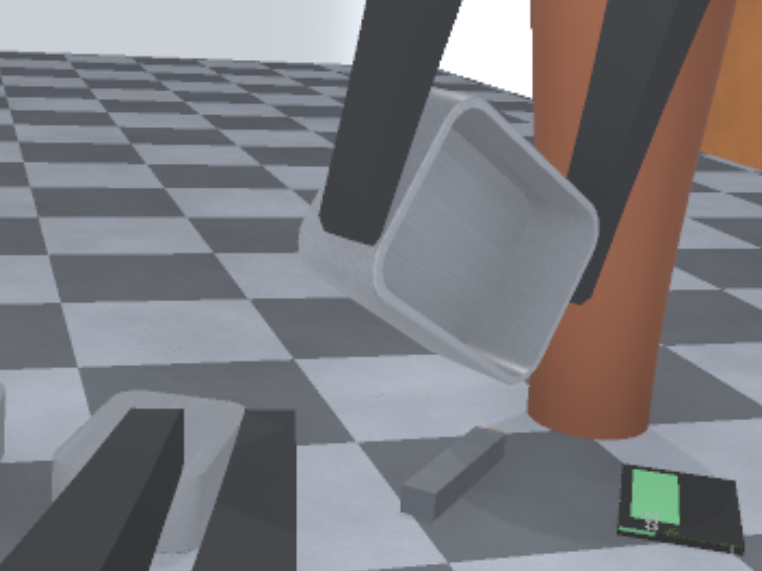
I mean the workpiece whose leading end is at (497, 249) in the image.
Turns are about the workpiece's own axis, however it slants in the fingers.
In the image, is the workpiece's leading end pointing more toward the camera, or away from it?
toward
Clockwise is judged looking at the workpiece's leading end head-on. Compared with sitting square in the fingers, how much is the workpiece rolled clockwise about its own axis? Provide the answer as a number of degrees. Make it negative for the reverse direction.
14
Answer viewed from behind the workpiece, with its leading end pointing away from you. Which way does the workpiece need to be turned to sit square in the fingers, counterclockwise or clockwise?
clockwise
